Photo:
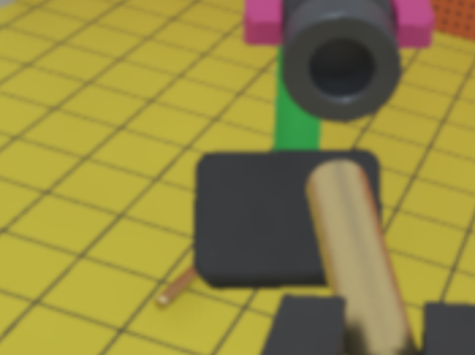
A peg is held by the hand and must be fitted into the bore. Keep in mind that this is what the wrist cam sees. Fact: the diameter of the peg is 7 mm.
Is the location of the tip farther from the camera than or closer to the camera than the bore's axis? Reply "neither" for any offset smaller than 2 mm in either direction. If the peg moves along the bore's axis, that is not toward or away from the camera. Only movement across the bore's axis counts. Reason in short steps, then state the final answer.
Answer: Tip at (335, 181), bore at (341, 70)
Gap along the axis ≈ 23.7 mm
Pushed straight in, it lands at (328, 91)
Its miss has a component of 20.2 px farther from the camera
Scale that way ≈ 6.68 px/mm
Offset = 20.2 / 6.68 = 3.0 mm
Answer: farther
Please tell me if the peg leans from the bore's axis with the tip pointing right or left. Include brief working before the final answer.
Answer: Tip at (335, 181)
20 mm back along its center line: (366, 294)
If it were straight, that would be at (343, 280)
The difference has a component of 21.4 px right
At about 9.77 px/mm, that's 21.4 / 9.77 = 2.2 mm
Its rear end leans asin(2.2 / 20) = 6° that way, so its tip points left
Answer: left
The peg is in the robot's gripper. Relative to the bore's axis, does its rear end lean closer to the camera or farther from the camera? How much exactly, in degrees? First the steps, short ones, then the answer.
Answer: If it were straight, the peg would be seen about 31° from end-on
It's seen about 37° from end-on
Its rear end leans 37 - 31 = 6° farther from the camera, so its tip points closer to the camera
Answer: 6° farther
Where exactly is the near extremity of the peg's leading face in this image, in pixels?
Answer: (334, 163)
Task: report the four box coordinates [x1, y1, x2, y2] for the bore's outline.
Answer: [309, 40, 374, 99]
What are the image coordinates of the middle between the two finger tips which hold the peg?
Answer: (382, 342)
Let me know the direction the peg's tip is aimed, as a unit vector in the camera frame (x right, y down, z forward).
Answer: [-0.20, -0.50, 0.84]
